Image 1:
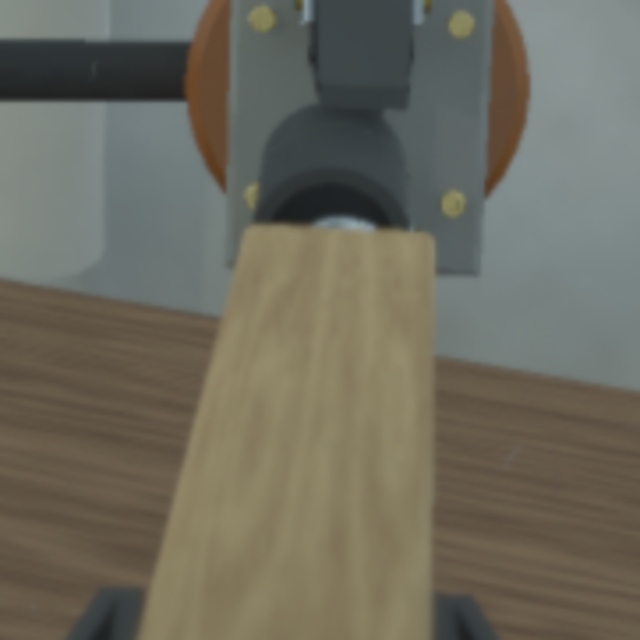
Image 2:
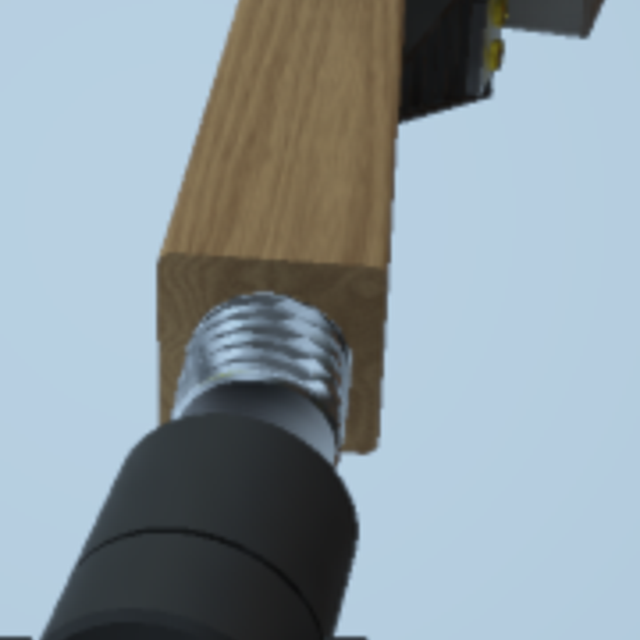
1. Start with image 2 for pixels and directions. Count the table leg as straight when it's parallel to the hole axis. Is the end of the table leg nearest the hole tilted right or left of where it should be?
right

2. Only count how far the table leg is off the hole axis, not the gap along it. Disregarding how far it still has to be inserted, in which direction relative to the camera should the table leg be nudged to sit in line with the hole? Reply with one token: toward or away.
toward
